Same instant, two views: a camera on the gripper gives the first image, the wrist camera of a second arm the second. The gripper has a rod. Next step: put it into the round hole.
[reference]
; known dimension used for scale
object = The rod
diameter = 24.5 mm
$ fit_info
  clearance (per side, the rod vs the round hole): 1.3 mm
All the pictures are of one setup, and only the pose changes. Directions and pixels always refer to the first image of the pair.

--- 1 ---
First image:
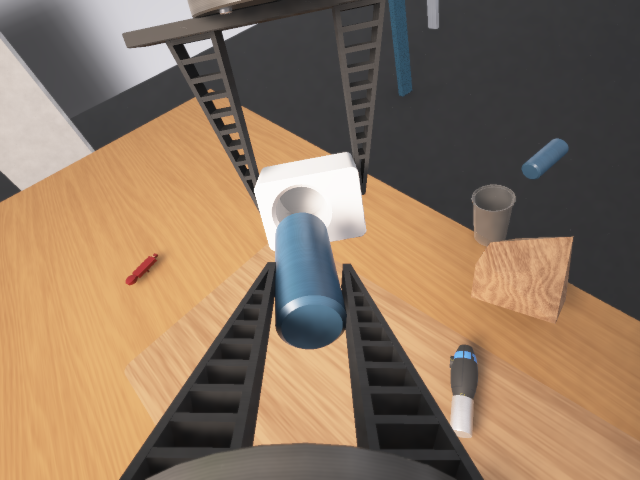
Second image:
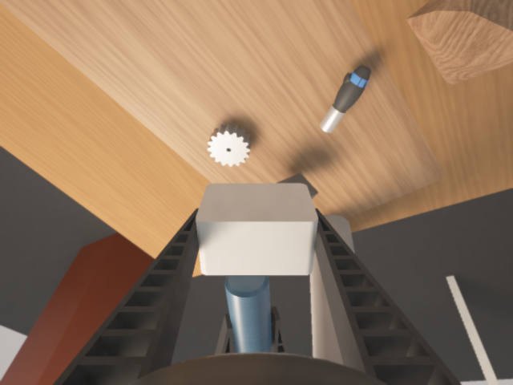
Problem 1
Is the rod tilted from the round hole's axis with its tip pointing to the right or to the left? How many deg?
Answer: left, 4 deg
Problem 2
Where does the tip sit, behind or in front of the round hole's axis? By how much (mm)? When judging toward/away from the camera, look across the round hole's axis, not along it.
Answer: behind, 2.0 mm
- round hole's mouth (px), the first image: (301, 213)
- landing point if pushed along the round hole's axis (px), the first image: (301, 216)

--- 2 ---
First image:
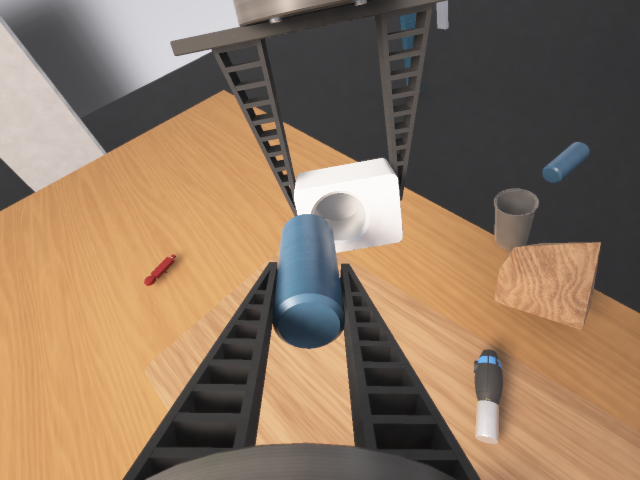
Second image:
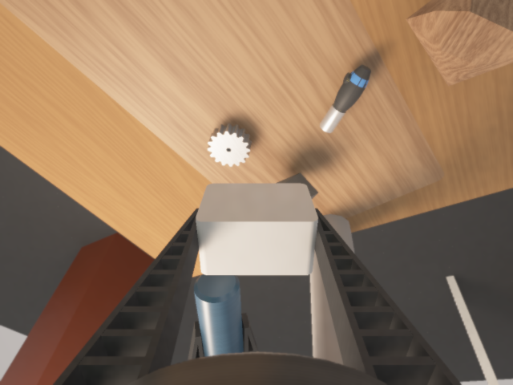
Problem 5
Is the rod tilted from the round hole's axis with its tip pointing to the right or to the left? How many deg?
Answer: left, 1 deg
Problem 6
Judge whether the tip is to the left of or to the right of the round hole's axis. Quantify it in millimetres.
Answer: left, 16.5 mm
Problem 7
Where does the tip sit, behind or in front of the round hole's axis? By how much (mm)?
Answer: in front, 1.1 mm
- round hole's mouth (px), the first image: (340, 219)
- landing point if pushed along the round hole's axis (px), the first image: (307, 219)

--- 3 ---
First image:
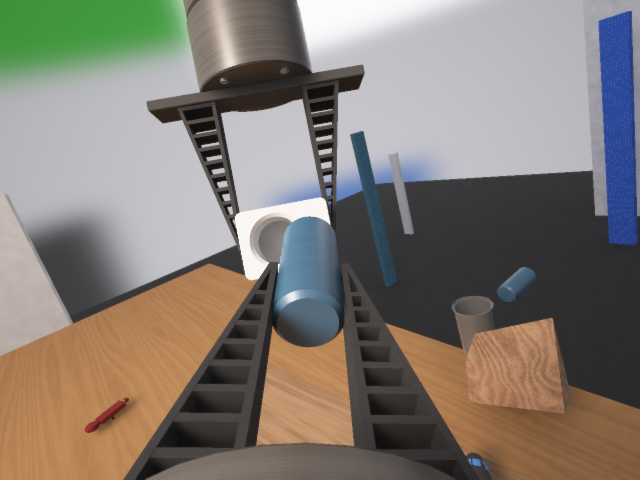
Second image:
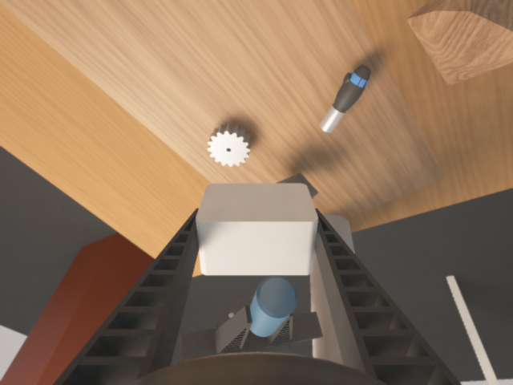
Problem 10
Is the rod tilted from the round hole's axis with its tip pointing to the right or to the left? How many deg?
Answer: right, 2 deg
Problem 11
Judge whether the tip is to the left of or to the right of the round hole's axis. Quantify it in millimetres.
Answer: right, 17.7 mm
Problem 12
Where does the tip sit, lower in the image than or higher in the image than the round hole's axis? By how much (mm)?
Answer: lower, 0.5 mm
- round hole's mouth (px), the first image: (277, 240)
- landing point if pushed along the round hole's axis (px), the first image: (308, 241)
